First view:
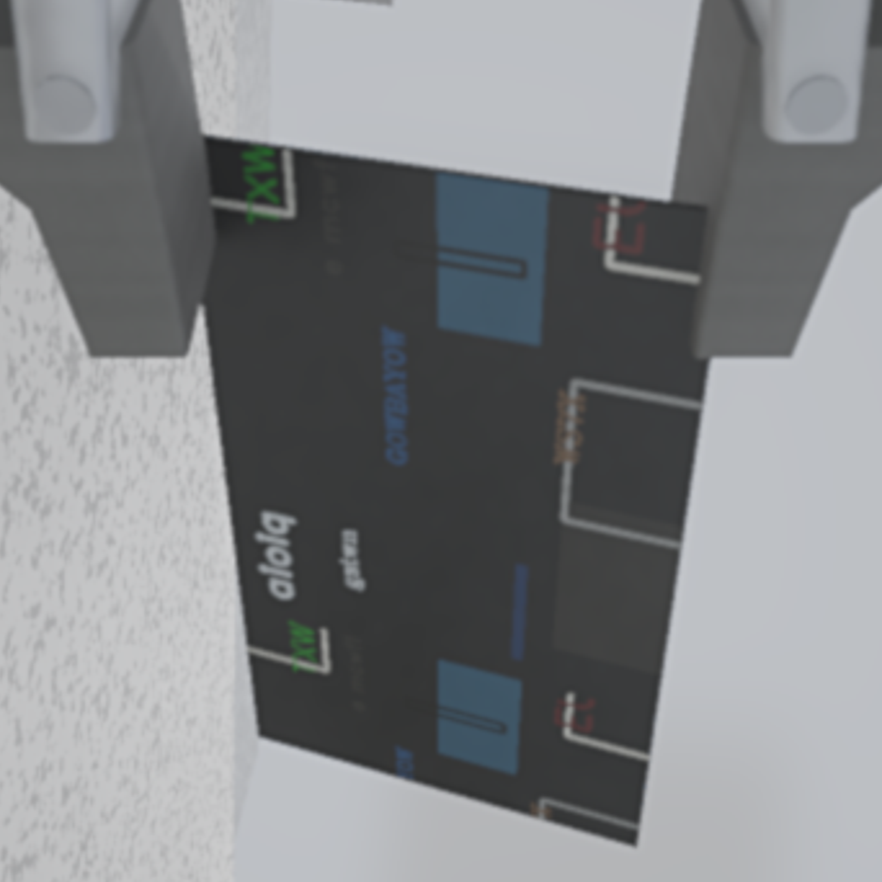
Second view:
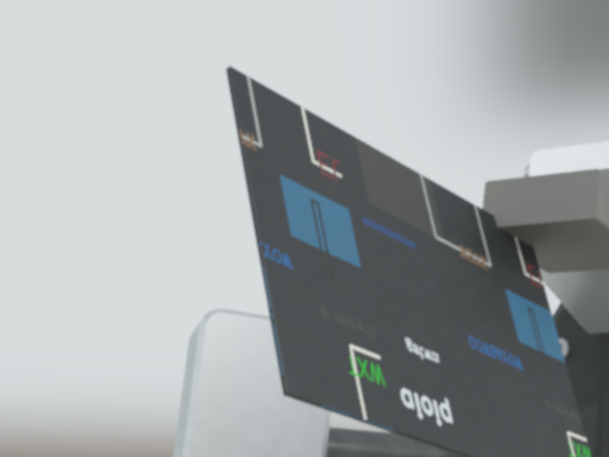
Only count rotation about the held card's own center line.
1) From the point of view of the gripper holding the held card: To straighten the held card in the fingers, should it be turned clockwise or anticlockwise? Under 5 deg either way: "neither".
Anticlockwise

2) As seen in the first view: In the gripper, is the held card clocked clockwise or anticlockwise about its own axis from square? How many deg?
Clockwise, 21 deg

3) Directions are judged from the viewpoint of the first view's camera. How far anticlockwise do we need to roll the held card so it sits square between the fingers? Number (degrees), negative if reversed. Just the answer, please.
21
